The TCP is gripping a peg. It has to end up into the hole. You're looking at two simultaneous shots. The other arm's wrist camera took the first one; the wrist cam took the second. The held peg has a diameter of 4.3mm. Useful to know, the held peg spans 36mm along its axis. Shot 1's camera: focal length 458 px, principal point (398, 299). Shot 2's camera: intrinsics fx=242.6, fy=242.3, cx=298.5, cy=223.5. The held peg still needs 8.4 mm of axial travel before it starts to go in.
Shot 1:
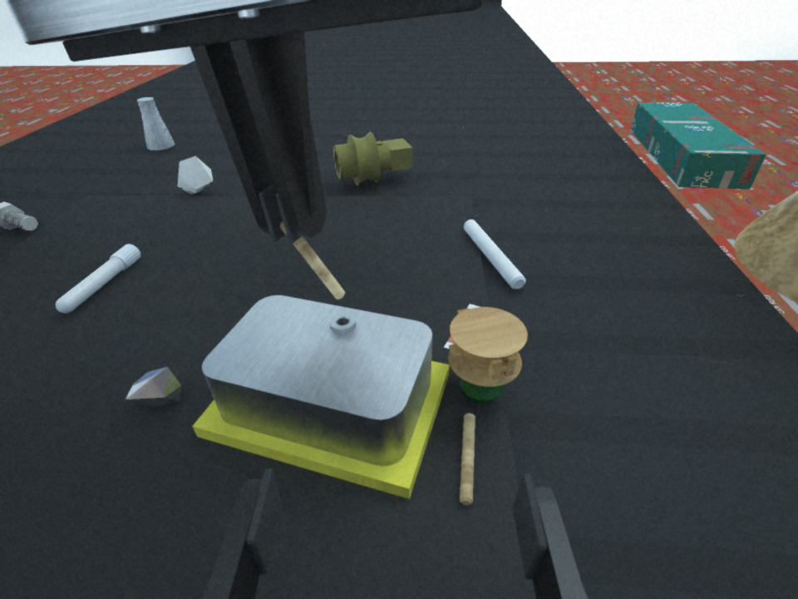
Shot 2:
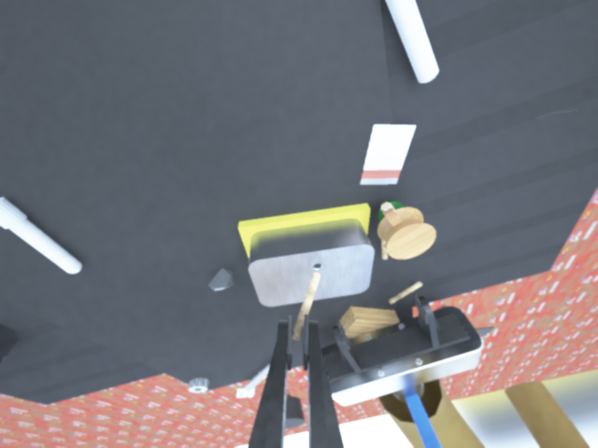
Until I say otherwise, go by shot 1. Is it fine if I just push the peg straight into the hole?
Not yet. Tilt the peg's back end 27° to the right and 6° nearer to the camera, pivoting on its tip. Move the peg 0.6 mm to the left and 4.5 mm nearer to the camera. Then push it straight in.
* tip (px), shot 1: (341, 296)
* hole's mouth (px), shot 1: (342, 320)
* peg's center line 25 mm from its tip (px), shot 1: (302, 246)
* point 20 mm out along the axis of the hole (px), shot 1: (337, 278)
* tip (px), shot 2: (317, 273)
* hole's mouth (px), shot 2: (317, 266)
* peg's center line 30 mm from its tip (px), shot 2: (299, 326)
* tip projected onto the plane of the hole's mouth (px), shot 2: (314, 262)
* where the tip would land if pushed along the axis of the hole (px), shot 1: (343, 313)
